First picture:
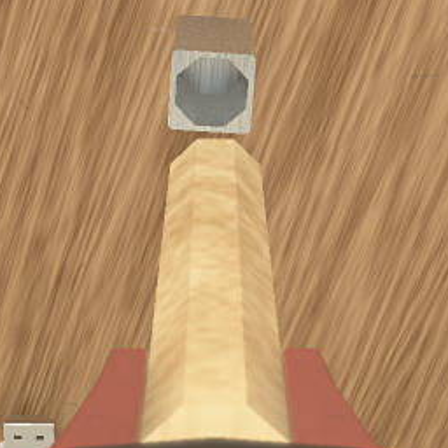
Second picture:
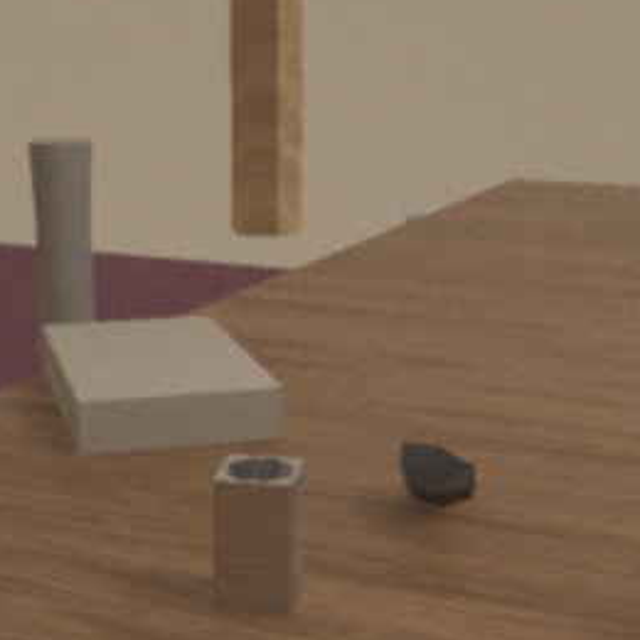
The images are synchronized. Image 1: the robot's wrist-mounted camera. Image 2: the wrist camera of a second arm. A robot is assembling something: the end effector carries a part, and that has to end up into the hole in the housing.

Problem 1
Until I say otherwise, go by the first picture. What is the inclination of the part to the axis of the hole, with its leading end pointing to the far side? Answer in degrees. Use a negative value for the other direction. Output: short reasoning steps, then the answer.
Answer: If it were straight, the part would be seen about 22° from end-on
It's seen about 22° from end-on
Its tail end leans 22 - 22 = 0°
Final answer: 0
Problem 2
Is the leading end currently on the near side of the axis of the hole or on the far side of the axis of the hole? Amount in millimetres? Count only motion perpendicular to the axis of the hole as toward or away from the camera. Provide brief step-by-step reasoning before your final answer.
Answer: The first picture: leading end at (215, 181), hole at (211, 92)
The second picture: leading end at (267, 231), hole at (259, 469)
Let g be the gap along the axis, d the offset away from the first picture's camera, and s the offset to the right in the first picture
s ≈ 0.8 mm
In the first picture it looks 15.6 mm out along the axis: 0.3 g + 0.95 d - 0.01 s = 15.6
In the second picture it looks 54.5 mm out along the axis: 0.94 g + 0.04 d - 0.33 s = 54.5
Solving: g = 58.3 mm, d = -2.0 mm
Final answer: near side, 2.0 mm
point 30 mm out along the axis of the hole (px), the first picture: (211, 137)
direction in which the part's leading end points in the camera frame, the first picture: [0.00, -0.27, 0.96]
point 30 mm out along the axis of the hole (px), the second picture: (259, 349)
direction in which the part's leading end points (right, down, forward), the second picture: [0.01, 0.96, 0.26]
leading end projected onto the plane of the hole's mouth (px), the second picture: (267, 470)
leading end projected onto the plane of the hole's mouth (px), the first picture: (215, 83)
